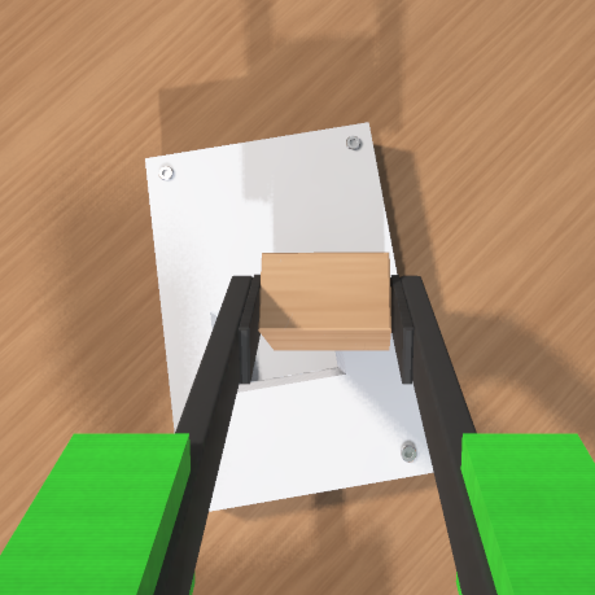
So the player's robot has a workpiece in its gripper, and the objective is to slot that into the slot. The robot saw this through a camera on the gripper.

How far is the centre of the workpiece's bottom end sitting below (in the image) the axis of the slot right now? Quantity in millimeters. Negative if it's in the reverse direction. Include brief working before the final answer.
Leading end at (331, 316), slot at (277, 342)
Gap along the axis ≈ 9.3 mm
Pushed straight in, it lands at (332, 318)
Its miss has a component of 24.4 px toward the top of the picture
Scale that way ≈ 3.81 px/mm
Offset = 24.4 / 3.81 = 6.4 mm
Answer: -6.4

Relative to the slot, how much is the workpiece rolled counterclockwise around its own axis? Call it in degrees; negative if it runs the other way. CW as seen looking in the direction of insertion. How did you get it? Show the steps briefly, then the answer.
Across its leading end, its midline runs from (275, 316) to (388, 316)
Matched to the slot, that would run from (275, 325) to (387, 306)
So it's rolled about 10° clockwise
Answer: -10

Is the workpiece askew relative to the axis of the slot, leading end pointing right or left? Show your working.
Leading end at (331, 316)
20 mm back along its center line: (327, 298)
If it were straight, that would be at (330, 311)
The difference has a component of 3.3 px left
At about 4.32 px/mm, that's 3.3 / 4.32 = 0.8 mm
Its back end leans asin(0.8 / 20) = 2° that way, so its leading end points right
Answer: Right

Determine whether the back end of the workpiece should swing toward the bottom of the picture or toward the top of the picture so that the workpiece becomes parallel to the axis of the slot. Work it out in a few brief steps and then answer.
Leading end at (331, 316)
20 mm back along its center line: (327, 298)
If it were straight, that would be at (330, 311)
The difference has a component of 13.4 px toward the top of the picture
At about 4.38 px/mm, that's 13.4 / 4.38 = 3.1 mm
Its back end leans asin(3.1 / 20) = 9° that way, so its leading end points toward the bottom of the picture
Answer: Down

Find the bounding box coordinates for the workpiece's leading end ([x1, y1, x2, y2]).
[274, 282, 389, 351]

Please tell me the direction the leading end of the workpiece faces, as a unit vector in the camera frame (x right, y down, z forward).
[0.05, 0.39, 0.92]

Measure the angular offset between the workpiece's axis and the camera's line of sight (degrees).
12 degrees

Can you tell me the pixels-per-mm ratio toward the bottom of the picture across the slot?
3.8
